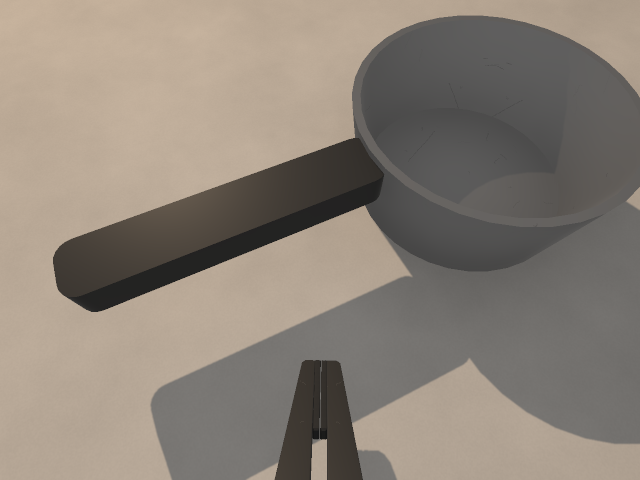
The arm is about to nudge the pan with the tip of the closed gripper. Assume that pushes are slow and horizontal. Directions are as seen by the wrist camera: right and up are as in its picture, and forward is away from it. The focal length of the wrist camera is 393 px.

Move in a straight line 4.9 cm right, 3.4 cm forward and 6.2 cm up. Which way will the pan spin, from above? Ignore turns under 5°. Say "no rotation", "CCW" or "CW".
no rotation

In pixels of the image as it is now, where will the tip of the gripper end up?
[434, 196]

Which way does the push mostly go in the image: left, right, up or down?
up

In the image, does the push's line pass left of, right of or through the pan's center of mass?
Through it

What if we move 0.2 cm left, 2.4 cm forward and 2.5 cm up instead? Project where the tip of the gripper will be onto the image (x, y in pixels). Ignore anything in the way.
[314, 284]

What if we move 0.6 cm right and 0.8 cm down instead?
[337, 388]
